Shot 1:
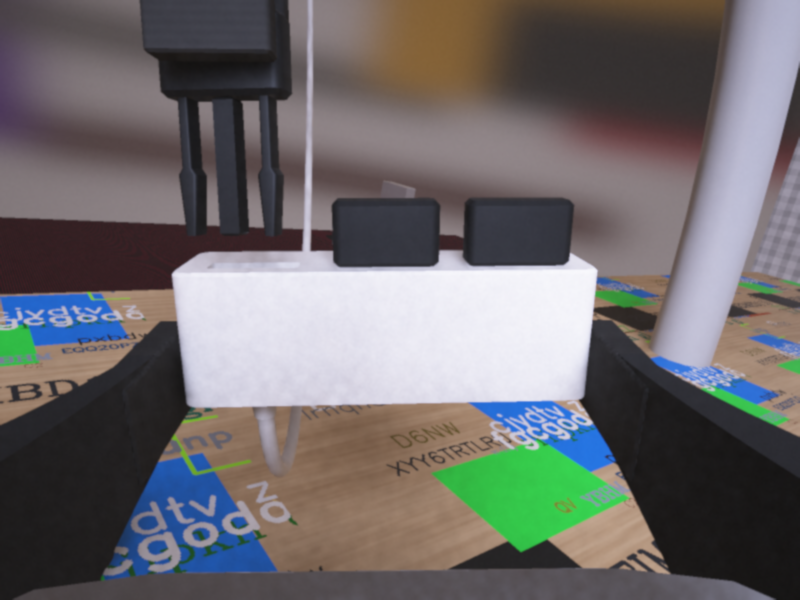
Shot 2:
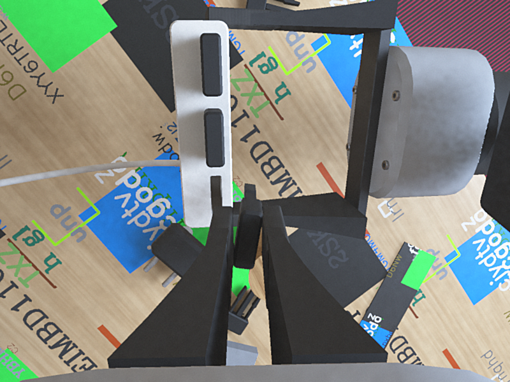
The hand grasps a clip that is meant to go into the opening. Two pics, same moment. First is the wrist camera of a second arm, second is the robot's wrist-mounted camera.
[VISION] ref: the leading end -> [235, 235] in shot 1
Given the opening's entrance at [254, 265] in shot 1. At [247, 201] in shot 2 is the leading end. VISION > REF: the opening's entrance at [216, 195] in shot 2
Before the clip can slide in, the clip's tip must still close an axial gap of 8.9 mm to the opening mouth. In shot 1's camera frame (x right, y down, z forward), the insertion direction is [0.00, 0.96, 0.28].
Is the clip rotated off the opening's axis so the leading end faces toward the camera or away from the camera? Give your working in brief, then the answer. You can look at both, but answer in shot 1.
If it were straight, the clip would be seen about 81° from end-on
It's seen about 86° from end-on
Its rear end leans 86 - 81 = 5° away from the camera, so its leading end points toward the camera
Answer: toward

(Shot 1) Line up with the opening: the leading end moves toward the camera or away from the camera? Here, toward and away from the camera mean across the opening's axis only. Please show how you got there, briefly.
Shot 1: leading end at [235, 235], opening at [254, 265]
Shot 2: leading end at [247, 201], opening at [216, 195]
Let g be the gap along the axis, d the offset away from shot 1's camera, and s the offset to the right in shot 1
s ≈ -3.3 mm
In shot 1 it looks 5.9 mm out along the axis: 0.98 g + 0.22 d = 5.9
In shot 2 it looks 13.5 mm across the axis (right is positive): -0.98 d - 0.19 s = 13.5
Solving: g = 9.0 mm, d = -13.1 mm
Answer: away

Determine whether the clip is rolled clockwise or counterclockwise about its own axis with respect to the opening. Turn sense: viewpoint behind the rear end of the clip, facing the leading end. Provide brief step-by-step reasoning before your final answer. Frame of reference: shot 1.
Across its leading end, its midline runs from [192, 234] to [278, 235]
Matched to the opening, that would run from [189, 235] to [280, 234]
So it's rolled about 9° clockwise
Answer: clockwise

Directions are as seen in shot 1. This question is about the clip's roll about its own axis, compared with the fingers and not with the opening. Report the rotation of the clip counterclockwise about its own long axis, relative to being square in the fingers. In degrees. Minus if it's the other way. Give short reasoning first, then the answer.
Across its leading end, its midline runs from [192, 234] to [278, 235]
Square in the fingers, that would run from [189, 235] to [280, 234]
So it's rolled about 9° clockwise
Answer: -9

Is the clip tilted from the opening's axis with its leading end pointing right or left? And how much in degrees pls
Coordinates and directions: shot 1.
left, 1°
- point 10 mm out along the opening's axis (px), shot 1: [251, 219]
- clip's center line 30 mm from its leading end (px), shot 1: [225, 68]
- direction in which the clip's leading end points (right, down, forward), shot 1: [0.00, 0.98, 0.18]
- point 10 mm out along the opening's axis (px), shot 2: [217, 203]
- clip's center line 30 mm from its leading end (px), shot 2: [247, 230]
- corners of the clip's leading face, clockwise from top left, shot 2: [244, 183], [255, 184], [249, 219], [239, 218]
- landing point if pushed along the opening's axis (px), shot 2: [245, 194]
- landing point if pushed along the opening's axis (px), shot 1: [238, 280]

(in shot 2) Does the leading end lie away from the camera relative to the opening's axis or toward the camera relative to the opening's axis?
away

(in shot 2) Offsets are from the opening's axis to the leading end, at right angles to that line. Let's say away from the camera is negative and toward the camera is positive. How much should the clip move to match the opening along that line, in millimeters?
+2.4 mm

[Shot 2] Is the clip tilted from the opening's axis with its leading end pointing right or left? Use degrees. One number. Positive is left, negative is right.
-6

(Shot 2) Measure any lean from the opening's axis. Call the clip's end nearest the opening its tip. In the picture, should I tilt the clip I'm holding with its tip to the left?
Yes
